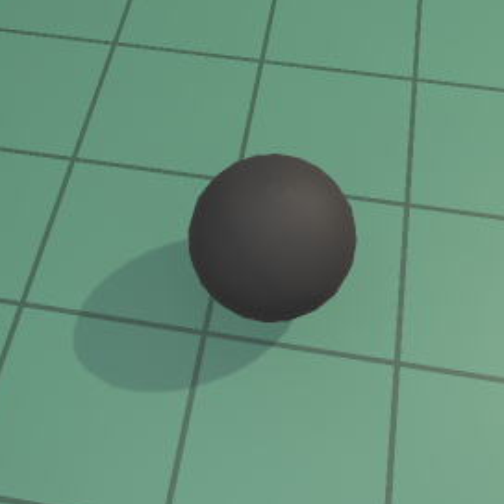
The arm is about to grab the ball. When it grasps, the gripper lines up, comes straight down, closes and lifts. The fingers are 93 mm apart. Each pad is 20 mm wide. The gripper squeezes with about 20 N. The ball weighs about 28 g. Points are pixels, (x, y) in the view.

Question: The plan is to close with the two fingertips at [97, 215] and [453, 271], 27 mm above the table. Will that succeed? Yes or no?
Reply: Yes
